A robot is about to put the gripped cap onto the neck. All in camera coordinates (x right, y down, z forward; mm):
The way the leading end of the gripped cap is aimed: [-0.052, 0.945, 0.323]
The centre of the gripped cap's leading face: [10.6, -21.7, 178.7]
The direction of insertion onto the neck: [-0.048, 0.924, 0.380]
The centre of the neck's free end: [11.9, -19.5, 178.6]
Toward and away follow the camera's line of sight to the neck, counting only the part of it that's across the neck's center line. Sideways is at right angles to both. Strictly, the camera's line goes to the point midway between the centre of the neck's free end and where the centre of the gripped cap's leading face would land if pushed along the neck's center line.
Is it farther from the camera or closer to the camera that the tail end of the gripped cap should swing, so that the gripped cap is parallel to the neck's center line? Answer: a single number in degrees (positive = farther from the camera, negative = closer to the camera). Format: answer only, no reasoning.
-3

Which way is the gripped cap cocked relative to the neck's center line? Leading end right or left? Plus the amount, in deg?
0°

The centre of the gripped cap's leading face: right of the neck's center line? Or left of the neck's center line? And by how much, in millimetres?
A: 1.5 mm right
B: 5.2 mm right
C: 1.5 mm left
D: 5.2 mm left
C

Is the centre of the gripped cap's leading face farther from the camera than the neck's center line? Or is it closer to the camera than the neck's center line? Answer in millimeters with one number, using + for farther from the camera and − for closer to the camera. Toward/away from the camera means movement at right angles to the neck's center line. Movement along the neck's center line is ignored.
0.8
